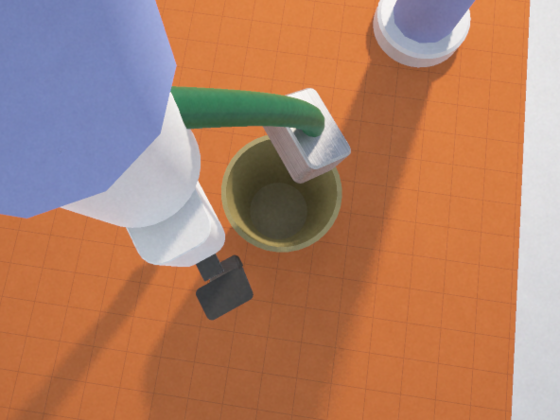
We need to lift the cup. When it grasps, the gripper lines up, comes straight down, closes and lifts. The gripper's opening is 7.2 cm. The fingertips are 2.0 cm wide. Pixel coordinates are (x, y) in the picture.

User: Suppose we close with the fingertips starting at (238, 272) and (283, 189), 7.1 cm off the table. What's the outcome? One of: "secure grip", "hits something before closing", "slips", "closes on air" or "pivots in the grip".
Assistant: secure grip
